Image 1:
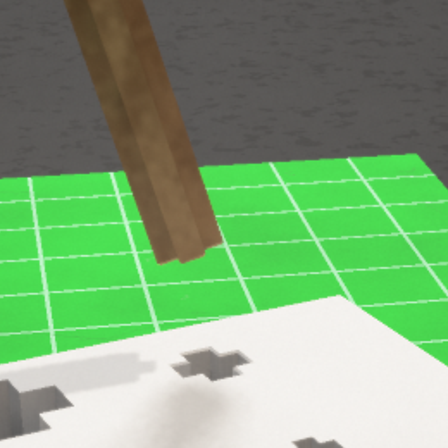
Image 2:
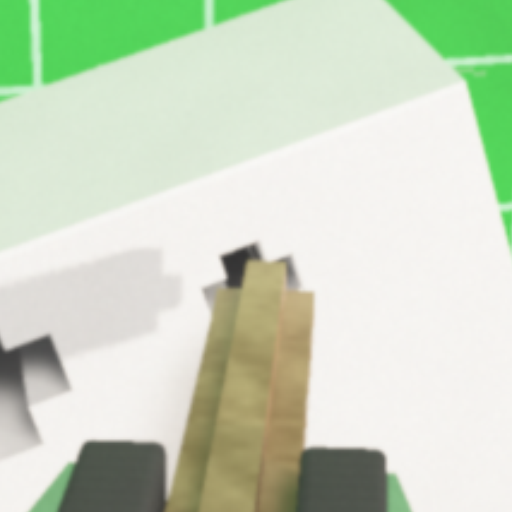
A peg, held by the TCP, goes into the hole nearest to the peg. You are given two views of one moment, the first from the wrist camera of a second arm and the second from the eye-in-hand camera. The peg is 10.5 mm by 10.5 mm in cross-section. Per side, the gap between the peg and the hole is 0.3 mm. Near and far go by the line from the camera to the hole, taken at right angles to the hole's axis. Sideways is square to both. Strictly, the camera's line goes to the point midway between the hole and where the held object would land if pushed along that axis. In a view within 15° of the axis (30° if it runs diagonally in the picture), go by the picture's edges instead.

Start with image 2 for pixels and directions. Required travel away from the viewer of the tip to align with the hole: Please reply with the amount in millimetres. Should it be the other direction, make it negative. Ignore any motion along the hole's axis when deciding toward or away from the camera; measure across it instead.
6
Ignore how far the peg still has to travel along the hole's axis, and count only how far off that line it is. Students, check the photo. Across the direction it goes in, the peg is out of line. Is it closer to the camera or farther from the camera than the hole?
Closer
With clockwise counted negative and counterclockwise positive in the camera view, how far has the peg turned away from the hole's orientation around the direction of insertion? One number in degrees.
-18°
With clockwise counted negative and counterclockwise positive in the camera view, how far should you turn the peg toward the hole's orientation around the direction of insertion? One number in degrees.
+18°
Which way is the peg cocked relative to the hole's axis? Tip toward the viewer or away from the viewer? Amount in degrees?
Away, 12°
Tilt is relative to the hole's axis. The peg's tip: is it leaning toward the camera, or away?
away
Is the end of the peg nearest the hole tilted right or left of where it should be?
right
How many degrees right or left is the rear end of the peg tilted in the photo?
12° left.
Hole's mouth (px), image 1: (211, 363)
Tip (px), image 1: (190, 252)
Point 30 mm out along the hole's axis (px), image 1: (204, 174)
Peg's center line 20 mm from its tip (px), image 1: (146, 127)
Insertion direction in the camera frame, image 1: [-0.01, 0.90, 0.44]
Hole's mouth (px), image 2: (251, 289)
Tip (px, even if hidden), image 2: (266, 305)
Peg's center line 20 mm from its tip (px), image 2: (255, 381)
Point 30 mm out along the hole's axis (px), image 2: (313, 418)
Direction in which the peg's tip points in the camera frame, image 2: [0.02, -0.24, 0.97]
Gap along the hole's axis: 16 mm
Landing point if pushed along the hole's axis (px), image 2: (236, 244)
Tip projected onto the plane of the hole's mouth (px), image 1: (193, 348)
